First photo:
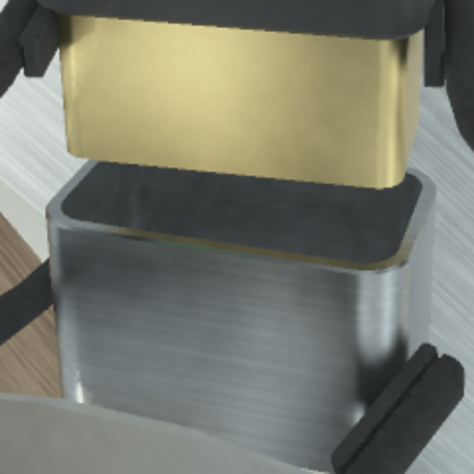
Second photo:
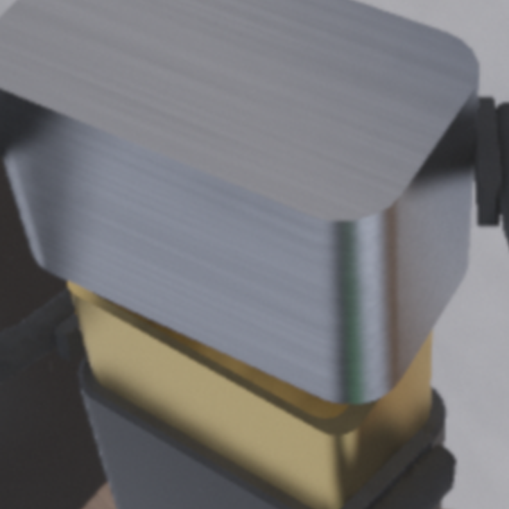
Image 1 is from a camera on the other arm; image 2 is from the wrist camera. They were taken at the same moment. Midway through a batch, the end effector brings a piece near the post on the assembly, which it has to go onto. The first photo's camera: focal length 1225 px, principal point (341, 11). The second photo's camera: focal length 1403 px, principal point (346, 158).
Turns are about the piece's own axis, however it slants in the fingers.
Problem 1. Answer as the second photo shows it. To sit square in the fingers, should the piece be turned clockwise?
no
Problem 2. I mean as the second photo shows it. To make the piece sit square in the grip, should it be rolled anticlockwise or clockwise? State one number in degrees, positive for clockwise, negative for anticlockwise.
-26
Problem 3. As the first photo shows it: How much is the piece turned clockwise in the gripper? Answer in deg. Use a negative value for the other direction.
-26
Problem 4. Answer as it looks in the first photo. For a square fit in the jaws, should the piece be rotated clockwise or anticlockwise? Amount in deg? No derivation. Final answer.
clockwise, 26°
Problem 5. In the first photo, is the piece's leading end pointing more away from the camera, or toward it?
toward
